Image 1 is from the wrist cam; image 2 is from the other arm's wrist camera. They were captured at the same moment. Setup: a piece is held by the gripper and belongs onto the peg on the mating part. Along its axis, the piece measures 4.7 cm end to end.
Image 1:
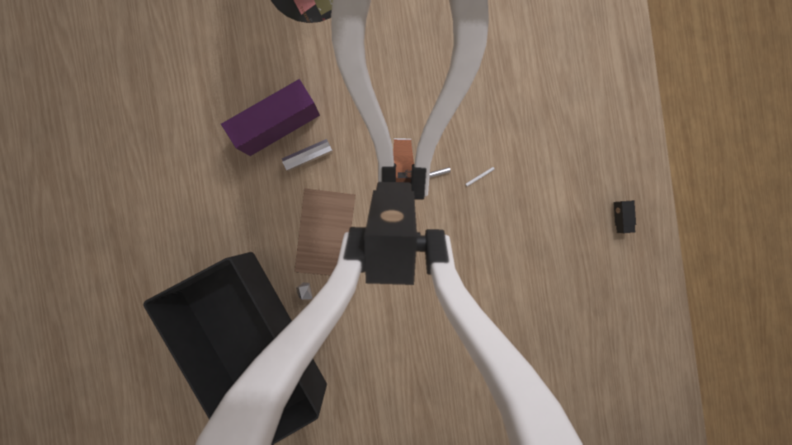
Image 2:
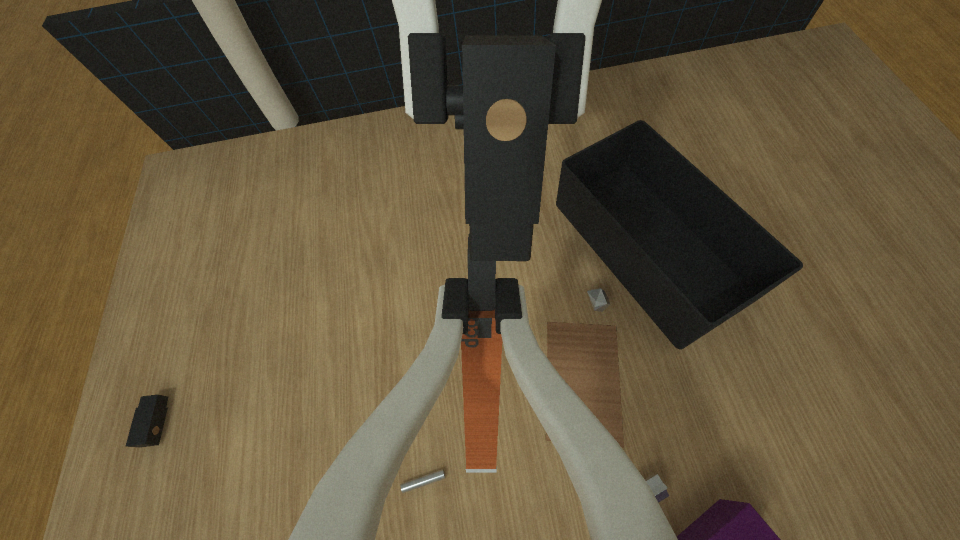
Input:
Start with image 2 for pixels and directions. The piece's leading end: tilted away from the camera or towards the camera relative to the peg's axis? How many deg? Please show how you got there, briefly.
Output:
Leading end at [498, 242]
30 mm back along its center line: [503, 126]
If it were straight, that would be at [502, 128]
The difference has a component of 2.2 px away from the camera
At about 1.47 px/mm, that's 2.2 / 1.47 = 1.5 mm
Its back end leans asin(1.5 / 30) = 3° that way, so its leading end points towards the camera
=> towards, 3 degrees

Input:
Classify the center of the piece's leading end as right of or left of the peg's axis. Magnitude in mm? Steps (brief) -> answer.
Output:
Leading end at [498, 242], peg at [481, 240]
Gap along the axis ≈ 2.6 mm
Pushed straight on, it lands at [498, 250]
Its miss has a component of 16.9 px right
Scale that way ≈ 3.66 px/mm
Offset = 16.9 / 3.66 = 4.6 mm
=> right, 4.6 mm

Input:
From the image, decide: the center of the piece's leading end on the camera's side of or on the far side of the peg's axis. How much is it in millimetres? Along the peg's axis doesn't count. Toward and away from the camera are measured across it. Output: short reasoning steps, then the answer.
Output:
Image 2: leading end at [498, 242], peg at [481, 240]
Image 1: leading end at [393, 200], peg at [403, 208]
Let g be the gap along the axis, d the offset away from image 2's camera, and s the offset to the right in image 2
s ≈ 4.6 mm
In image 2 it looks -0.5 mm out along the axis: 0.84 g + 0.55 d - 0.01 s = -0.5
In image 1 it looks -3.6 mm out along the axis: 0.4 g + 0.91 d - 0.07 s = -3.6
Solving: g = 2.6 mm, d = -4.7 mm
=> camera's side, 4.7 mm
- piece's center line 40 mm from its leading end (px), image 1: [390, 249]
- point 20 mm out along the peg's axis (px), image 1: [403, 228]
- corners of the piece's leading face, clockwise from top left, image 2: [470, 226], [524, 226], [531, 261], [469, 261]
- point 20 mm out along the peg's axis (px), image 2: [482, 173]
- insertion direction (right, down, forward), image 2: [0.00, 0.80, 0.61]
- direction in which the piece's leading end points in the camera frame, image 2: [0.00, 0.82, 0.57]
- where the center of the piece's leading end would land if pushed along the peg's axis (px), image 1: [393, 198]

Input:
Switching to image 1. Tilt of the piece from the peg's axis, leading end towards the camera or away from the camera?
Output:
towards
